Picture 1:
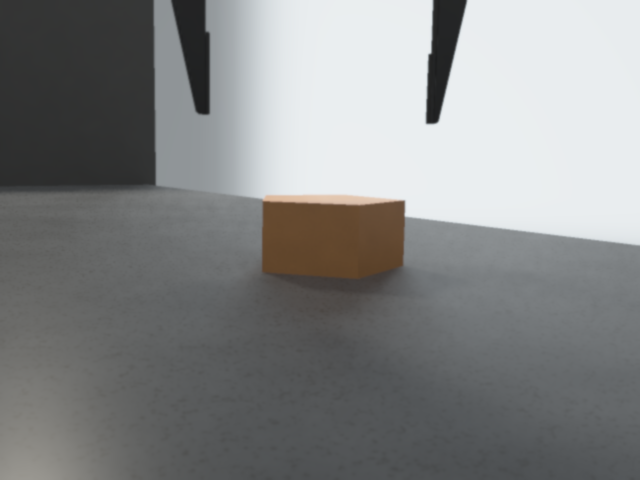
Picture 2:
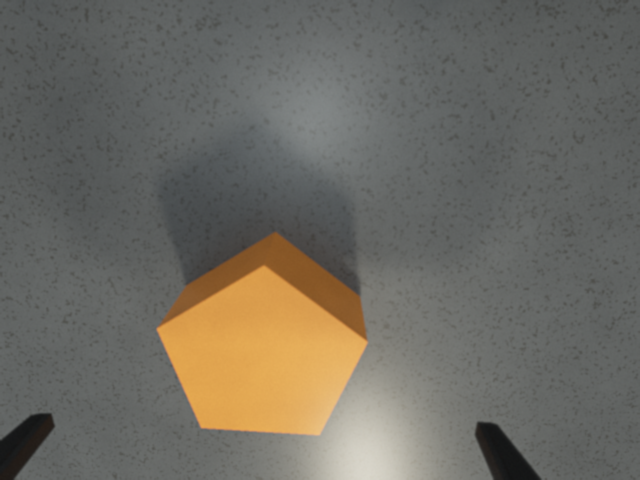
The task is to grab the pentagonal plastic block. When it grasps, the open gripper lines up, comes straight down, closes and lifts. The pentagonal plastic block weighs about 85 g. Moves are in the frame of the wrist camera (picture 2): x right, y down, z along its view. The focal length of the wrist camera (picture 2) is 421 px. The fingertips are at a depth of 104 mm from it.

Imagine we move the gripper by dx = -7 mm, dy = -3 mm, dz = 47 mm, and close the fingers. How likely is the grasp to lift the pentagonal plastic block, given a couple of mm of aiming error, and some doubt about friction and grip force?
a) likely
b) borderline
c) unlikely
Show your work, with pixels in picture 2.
Open fingertips: [118, 354] and [408, 359]
Their height above the table: 21 mm
Way in: clear.
The fingers overlap it by 10 mm from their tips.
Width at the pads: 58 mm
Once gripped, the pads press on it about 20° from head-on.
Weight: about 85 g
Center of mass: [267, 337], 4 mm horizontally from the middle of where it's gripped
The pads can hold that.
Answer: a

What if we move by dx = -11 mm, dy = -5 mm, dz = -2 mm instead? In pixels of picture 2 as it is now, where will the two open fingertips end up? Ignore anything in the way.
[6, 400] and [433, 408]

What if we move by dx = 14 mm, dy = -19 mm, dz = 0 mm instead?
[111, 341] and [532, 349]

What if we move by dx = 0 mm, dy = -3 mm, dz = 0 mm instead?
[55, 406] and [474, 414]

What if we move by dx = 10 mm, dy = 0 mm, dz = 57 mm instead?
[173, 355] and [444, 360]

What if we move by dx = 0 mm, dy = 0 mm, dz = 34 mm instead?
[119, 373] and [437, 379]

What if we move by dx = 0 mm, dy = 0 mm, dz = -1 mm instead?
[50, 421] and [477, 430]
